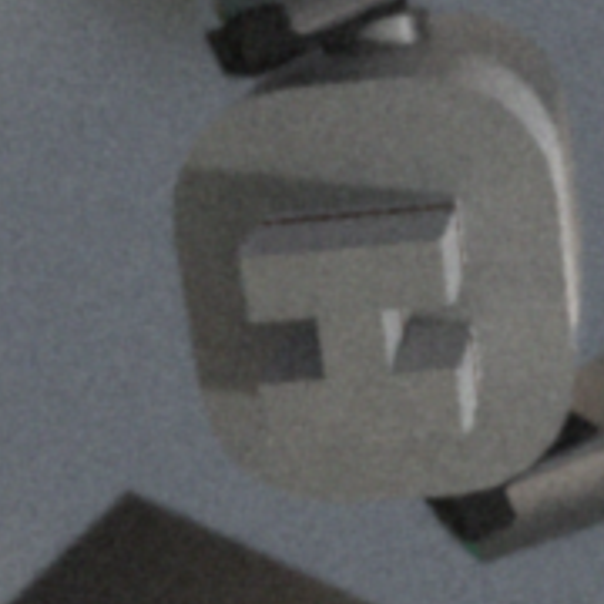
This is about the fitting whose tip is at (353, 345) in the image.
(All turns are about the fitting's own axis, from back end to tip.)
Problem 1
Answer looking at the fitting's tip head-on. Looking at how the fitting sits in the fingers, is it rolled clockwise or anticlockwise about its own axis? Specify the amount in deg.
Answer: Clockwise, 17 degrees
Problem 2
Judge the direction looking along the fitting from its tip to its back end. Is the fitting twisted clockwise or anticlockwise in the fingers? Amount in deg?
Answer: Clockwise, 17 degrees
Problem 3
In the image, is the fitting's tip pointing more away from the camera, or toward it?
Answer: Toward
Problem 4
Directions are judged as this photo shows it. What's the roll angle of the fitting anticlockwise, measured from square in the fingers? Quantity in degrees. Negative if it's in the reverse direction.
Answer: -17
